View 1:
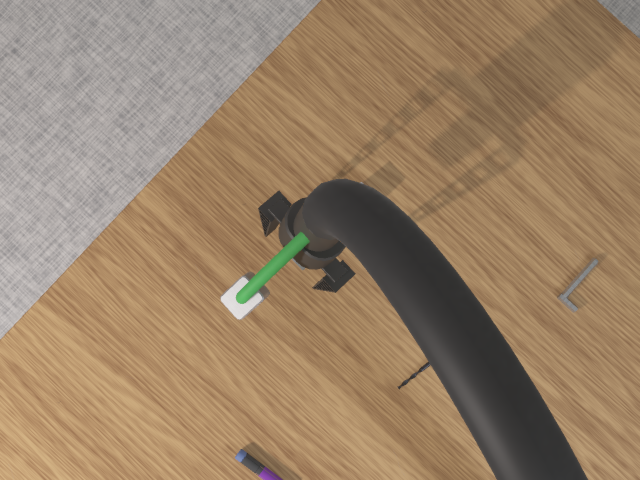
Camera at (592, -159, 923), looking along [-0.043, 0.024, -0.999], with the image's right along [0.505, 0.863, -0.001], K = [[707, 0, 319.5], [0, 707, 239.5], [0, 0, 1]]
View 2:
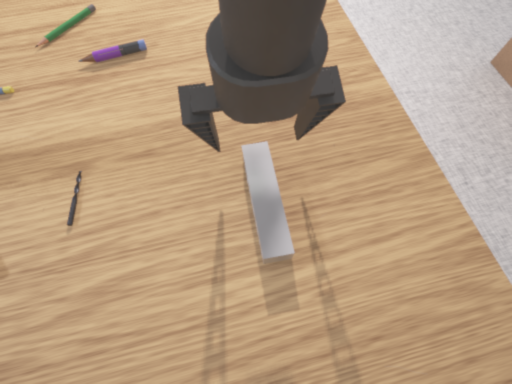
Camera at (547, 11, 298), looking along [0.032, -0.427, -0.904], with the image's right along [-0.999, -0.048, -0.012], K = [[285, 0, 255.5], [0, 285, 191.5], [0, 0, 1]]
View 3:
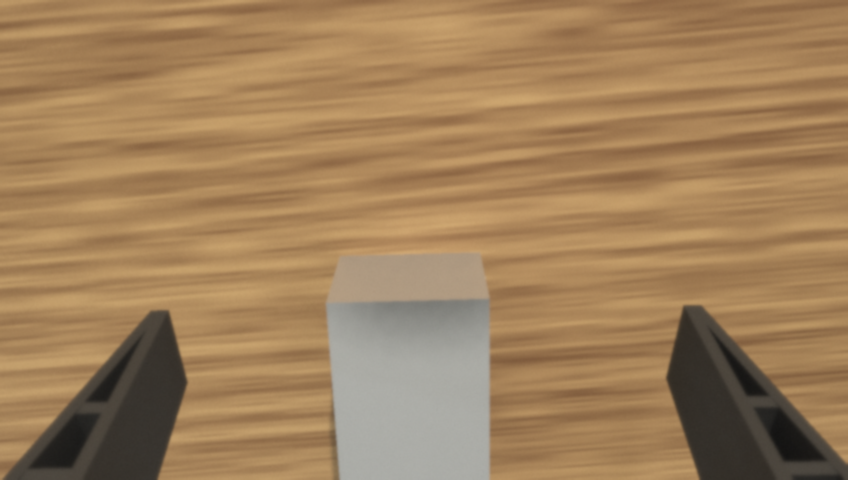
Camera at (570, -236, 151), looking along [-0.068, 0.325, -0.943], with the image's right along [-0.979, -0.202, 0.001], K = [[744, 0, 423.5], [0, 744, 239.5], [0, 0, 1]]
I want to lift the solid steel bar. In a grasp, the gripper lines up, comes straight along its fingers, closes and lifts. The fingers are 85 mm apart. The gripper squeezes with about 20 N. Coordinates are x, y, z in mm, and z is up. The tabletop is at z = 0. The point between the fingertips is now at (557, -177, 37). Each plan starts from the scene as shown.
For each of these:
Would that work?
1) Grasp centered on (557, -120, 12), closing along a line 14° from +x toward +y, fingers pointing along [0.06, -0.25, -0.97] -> Yes
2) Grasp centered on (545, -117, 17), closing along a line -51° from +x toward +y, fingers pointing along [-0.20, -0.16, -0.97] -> No
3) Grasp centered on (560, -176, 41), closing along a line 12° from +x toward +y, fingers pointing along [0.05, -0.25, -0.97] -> No
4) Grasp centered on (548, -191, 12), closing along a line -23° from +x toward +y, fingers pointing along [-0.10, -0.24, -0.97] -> No
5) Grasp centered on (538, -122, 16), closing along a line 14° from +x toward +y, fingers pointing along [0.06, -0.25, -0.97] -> Yes
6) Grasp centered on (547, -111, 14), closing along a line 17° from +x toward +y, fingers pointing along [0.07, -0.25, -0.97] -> Yes
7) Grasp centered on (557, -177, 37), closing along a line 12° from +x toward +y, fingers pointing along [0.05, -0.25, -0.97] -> No
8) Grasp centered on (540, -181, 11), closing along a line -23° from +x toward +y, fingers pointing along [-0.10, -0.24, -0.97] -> No
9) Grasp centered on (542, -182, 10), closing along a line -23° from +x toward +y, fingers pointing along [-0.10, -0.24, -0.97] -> No
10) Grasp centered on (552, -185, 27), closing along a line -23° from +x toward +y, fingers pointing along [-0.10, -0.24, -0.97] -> No
